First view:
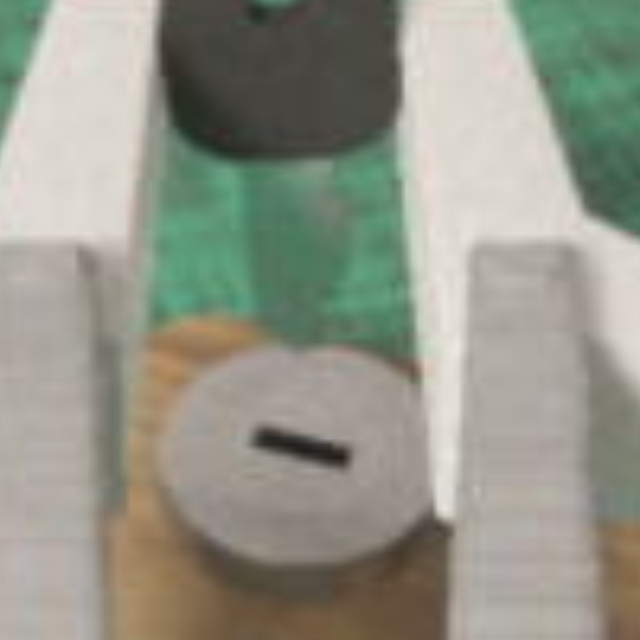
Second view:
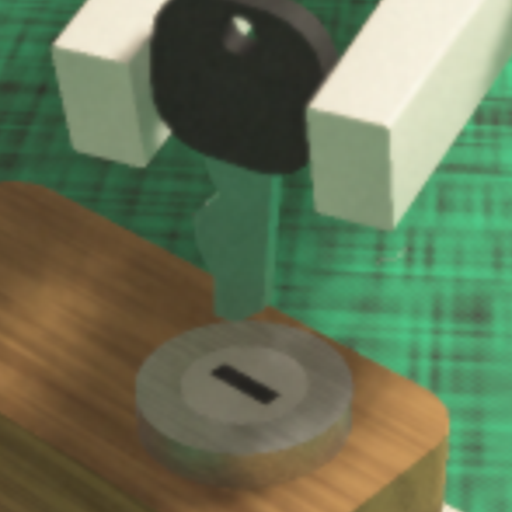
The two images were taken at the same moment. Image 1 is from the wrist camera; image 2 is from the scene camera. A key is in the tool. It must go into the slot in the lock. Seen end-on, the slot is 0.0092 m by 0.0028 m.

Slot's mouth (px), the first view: (302, 447)
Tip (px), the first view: (310, 340)
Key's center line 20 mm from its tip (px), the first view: (292, 161)
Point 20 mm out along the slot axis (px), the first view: (304, 284)
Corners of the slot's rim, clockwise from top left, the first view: (258, 424), (356, 448), (347, 471), (248, 447)
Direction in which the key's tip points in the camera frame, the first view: [0.08, 0.85, 0.52]
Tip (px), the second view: (230, 312)
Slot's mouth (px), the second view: (244, 384)
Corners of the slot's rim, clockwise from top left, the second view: (208, 373), (224, 363), (281, 395), (265, 406)
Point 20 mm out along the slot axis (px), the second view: (241, 242)
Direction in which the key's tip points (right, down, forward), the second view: [-0.14, 0.75, 0.64]
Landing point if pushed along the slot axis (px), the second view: (232, 392)
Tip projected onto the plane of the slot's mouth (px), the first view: (309, 431)

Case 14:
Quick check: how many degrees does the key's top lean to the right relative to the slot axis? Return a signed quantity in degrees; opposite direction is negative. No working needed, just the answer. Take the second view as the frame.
3.6

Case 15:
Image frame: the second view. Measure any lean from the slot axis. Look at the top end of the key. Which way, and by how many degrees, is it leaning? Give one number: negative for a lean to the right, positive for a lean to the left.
-3.6°

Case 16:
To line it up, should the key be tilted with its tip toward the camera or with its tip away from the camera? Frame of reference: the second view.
Tilt it 3.8° with its tip toward the camera.

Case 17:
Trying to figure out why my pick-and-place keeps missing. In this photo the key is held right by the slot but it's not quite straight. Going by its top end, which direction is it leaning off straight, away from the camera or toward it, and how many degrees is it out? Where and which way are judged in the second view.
Toward the camera, 3.8°

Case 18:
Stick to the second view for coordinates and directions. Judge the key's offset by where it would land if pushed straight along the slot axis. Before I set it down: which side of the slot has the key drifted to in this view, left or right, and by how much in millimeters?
Left, 1.5 millimeters

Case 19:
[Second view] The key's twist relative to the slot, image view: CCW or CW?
CCW

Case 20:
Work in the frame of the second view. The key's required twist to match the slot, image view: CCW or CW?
CW
